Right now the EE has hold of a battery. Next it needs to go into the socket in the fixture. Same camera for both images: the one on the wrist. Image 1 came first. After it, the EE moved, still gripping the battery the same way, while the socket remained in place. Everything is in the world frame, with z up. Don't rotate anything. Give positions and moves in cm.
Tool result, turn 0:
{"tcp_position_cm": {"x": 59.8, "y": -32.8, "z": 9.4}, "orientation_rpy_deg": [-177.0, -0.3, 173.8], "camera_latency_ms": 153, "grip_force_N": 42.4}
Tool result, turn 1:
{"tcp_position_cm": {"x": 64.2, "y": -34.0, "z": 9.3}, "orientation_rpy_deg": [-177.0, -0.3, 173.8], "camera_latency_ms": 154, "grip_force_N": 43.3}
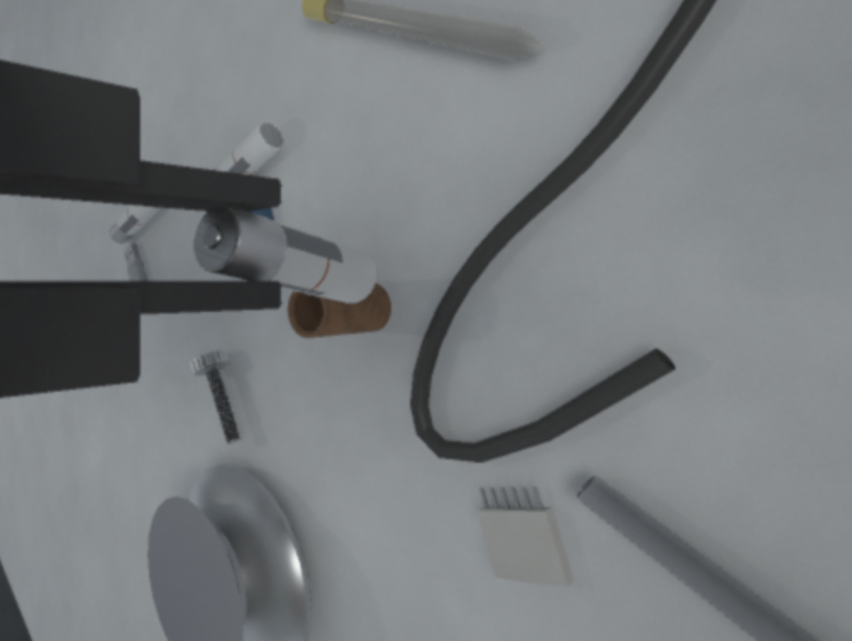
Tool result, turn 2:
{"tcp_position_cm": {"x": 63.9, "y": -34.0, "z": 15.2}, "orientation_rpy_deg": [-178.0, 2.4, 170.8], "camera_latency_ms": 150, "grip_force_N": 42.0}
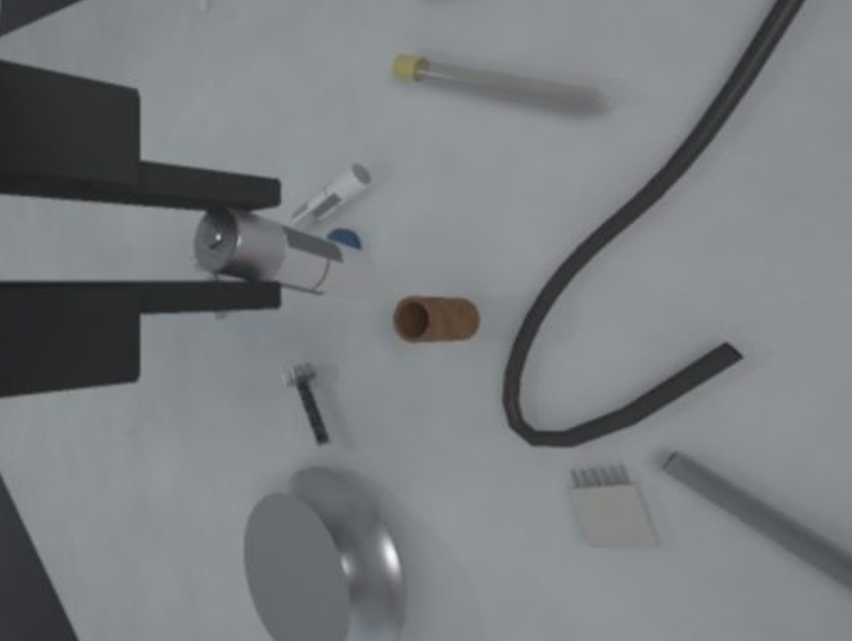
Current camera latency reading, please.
150 ms

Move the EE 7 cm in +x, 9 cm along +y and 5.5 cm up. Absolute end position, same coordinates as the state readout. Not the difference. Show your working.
Now at {"x": 63.9, "y": -34.0, "z": 15.2}
Move by {"x": 7.0, "y": 9.0, "z": 5.5}
x: 63.9 + 7.0 = 70.9
y: -34.0 + 9.0 = -25.0
z: 15.2 + 5.5 = 20.7
So: {"x": 70.9, "y": -25.0, "z": 20.7}

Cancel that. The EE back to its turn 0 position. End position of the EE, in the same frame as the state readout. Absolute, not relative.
{"x": 59.8, "y": -32.8, "z": 9.4}
